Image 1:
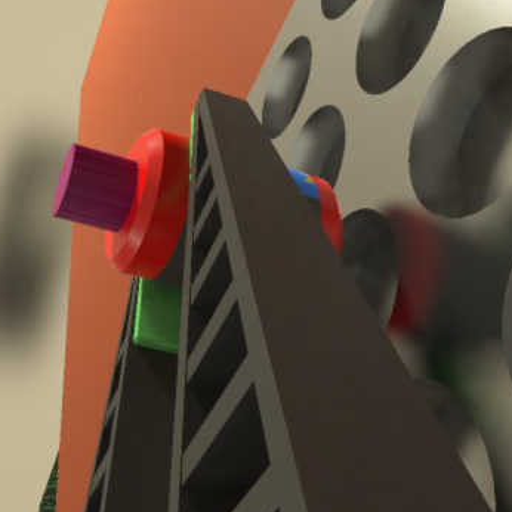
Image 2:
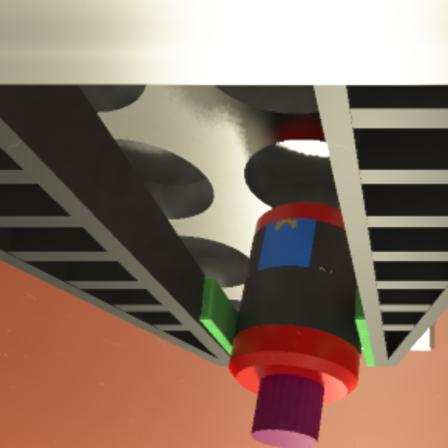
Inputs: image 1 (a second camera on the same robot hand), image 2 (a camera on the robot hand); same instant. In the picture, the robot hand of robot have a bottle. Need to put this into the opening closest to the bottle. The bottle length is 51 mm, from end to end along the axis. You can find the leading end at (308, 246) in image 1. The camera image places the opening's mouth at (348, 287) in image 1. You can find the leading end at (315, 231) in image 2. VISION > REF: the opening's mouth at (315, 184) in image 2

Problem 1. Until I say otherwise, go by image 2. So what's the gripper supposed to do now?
Swing the bottle's back end 3° right and 3° away from the camera, pivoting on its leading end. Move the bottle 8 mm towards the camera. Then slide it straight in.
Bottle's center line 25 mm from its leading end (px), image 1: (195, 215)
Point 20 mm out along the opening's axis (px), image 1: (254, 262)
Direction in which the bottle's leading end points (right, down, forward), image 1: [0.93, 0.27, 0.26]
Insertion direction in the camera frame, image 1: [0.94, 0.27, 0.20]
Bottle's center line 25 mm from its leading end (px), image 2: (301, 326)
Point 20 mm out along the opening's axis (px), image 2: (307, 262)
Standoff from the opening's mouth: 7 mm
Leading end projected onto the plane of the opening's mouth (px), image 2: (318, 205)
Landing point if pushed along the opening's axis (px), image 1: (340, 254)
